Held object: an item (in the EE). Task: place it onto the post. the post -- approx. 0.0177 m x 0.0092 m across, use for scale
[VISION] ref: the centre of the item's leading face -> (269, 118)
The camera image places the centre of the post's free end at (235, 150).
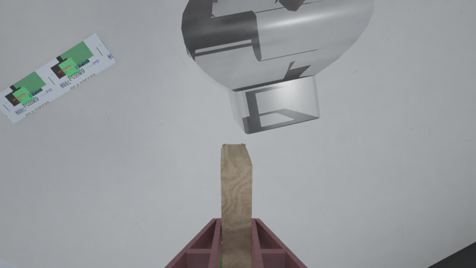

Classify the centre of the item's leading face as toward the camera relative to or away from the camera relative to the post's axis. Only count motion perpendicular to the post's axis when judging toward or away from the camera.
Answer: away
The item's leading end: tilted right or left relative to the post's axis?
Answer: right
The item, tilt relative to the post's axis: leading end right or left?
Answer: right
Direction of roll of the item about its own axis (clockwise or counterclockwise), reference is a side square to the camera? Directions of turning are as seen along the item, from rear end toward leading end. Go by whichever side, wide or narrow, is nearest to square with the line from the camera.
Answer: counterclockwise
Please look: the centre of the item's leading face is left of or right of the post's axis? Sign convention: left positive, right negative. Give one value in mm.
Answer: -11
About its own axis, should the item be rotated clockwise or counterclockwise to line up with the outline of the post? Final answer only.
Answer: clockwise
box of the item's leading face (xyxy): [233, 108, 322, 135]
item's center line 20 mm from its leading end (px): (258, 55)
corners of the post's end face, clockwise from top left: (222, 143), (245, 142), (250, 158), (222, 159)
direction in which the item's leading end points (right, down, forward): [0.20, 0.96, 0.20]
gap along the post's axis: 10 mm
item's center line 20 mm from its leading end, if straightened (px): (271, 54)
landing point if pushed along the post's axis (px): (268, 147)
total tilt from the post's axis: 11.4°
